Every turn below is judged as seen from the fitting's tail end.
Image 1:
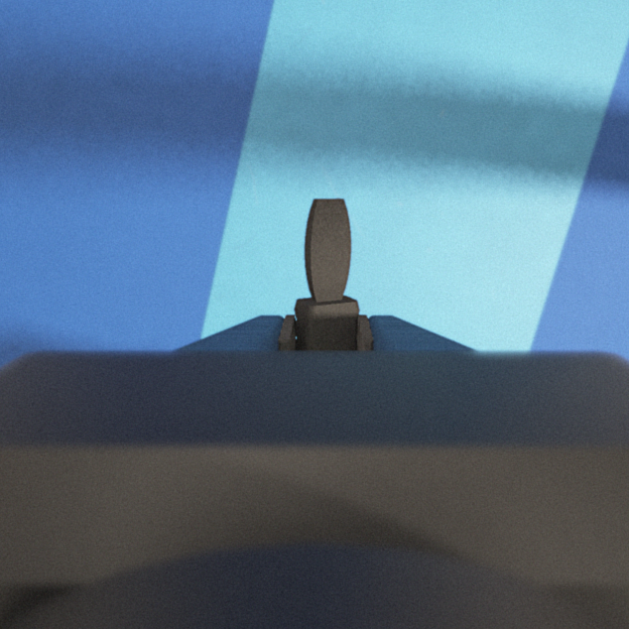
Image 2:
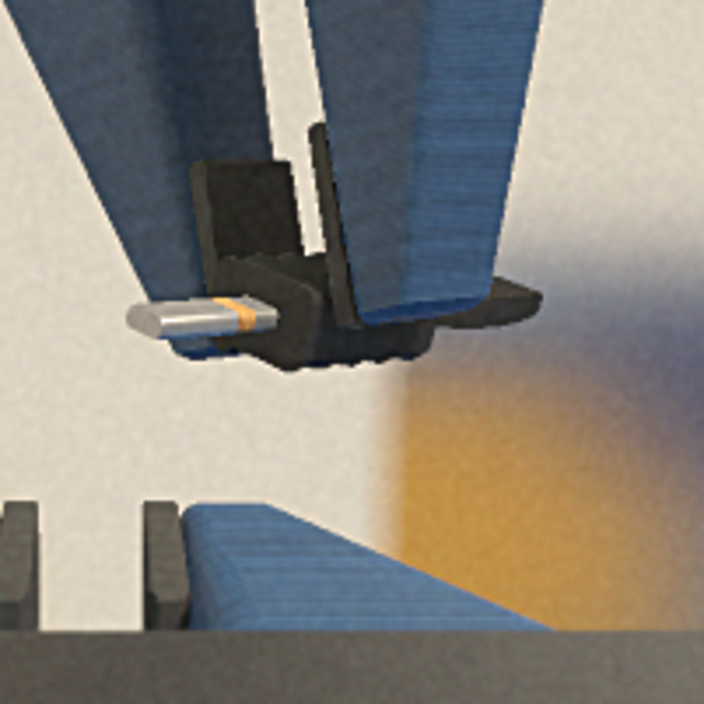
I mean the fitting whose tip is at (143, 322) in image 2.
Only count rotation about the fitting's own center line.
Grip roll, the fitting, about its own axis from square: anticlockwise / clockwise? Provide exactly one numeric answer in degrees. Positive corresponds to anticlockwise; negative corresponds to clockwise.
+27

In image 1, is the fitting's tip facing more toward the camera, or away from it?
Away
